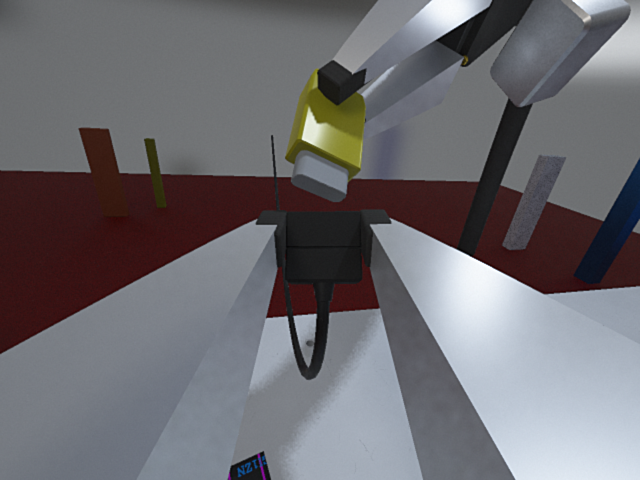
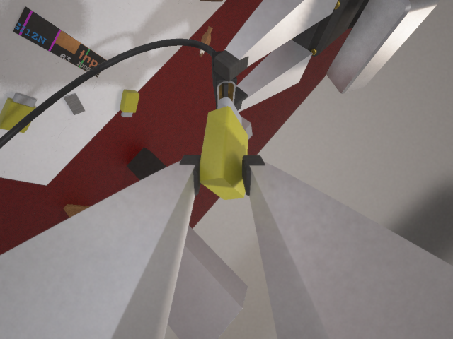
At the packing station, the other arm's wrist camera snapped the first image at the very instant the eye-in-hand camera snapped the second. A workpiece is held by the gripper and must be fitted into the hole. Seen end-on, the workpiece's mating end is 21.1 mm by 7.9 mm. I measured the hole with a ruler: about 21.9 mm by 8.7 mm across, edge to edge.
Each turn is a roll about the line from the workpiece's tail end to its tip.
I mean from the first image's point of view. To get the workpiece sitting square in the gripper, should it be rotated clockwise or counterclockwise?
counterclockwise

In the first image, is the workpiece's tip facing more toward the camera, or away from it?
toward

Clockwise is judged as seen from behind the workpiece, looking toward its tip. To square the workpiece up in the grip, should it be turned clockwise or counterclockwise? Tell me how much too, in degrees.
clockwise, 28°
